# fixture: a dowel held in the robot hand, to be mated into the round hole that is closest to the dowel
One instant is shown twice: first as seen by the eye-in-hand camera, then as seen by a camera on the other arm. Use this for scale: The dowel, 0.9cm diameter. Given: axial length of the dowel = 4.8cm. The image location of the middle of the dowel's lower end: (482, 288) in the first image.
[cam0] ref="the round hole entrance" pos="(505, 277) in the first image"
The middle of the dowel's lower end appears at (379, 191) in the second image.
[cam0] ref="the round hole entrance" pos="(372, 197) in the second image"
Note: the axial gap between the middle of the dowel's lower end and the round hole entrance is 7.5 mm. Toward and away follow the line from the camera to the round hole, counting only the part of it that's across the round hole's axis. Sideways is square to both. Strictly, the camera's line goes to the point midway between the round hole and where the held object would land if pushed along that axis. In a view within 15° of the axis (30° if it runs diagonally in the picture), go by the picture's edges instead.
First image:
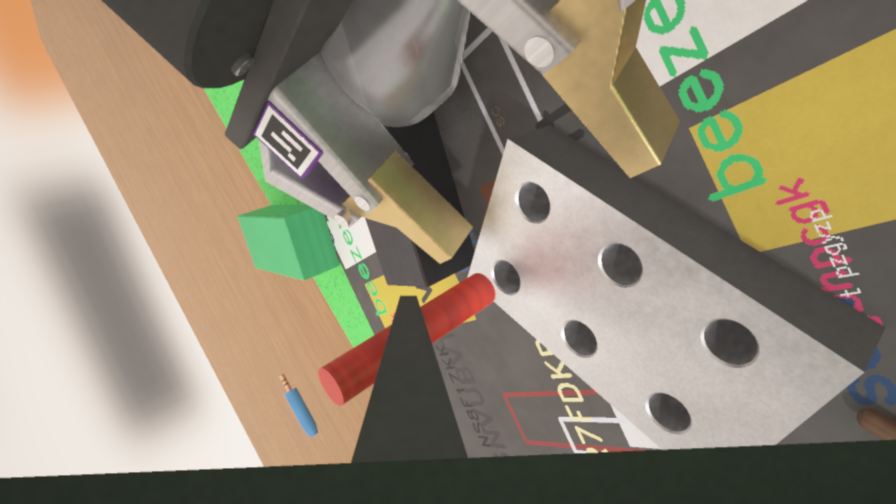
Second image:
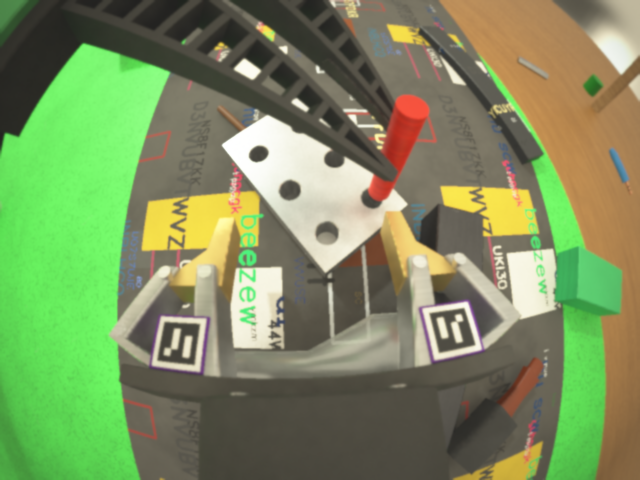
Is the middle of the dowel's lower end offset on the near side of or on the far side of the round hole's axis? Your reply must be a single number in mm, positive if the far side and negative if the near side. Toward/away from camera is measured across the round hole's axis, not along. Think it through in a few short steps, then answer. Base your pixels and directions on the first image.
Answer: The first image: tip at (482, 288), round hole at (505, 277)
The second image: tip at (379, 191), round hole at (372, 197)
Let g be the gap along the axis, d the offset away from the first image's camera, and s the offset downward in the first image
s ≈ -0.6 mm
In the first image it looks 6.7 mm out along the axis: 0.76 g + 0.66 d = 6.7
In the second image it looks 1.6 mm across the axis (right is positive): 0.81 d - 0.58 s = 1.6
Solving: g = 7.5 mm, d = 1.5 mm
Answer: 1.5

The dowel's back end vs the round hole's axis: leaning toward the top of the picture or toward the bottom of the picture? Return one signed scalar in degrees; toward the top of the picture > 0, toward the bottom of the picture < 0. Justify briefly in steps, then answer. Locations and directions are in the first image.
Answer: Tip at (482, 288)
30 mm back along its center line: (396, 344)
If it were straight, that would be at (393, 339)
The difference has a component of 6.0 px toward the bottom of the picture
At about 4.37 px/mm, that's 6.0 / 4.37 = 1.4 mm
Its back end leans asin(1.4 / 30) = 3° that way, so its tip points toward the top of the picture
Answer: -3

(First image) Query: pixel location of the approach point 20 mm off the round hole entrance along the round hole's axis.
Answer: (452, 307)

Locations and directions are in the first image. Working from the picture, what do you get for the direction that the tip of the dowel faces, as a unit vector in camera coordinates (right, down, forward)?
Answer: [0.70, -0.39, 0.60]

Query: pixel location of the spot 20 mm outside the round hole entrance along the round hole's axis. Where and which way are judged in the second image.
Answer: (381, 175)

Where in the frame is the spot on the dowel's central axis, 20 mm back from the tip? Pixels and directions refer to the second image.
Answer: (390, 163)

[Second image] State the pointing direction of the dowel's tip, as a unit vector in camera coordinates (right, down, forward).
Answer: [0.01, 0.30, 0.95]

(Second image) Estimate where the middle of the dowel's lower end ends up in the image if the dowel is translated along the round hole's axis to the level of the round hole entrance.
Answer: (376, 198)

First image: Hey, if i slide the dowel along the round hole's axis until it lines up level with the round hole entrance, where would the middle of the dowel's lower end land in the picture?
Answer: (501, 277)
